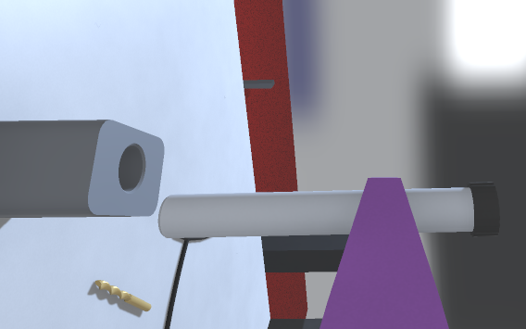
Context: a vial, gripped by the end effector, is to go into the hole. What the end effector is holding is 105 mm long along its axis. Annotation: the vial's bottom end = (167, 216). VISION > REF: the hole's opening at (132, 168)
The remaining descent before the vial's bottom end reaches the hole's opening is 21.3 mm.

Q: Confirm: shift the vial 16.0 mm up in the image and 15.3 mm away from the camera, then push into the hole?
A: Yes. It's already straight, so go ahead.
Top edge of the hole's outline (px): (135, 145)
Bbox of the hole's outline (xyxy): [119, 145, 144, 191]
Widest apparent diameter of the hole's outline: 46 px
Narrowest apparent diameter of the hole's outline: 24 px
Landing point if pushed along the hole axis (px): (101, 216)
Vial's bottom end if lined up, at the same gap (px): (191, 167)
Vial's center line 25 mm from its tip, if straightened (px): (245, 215)
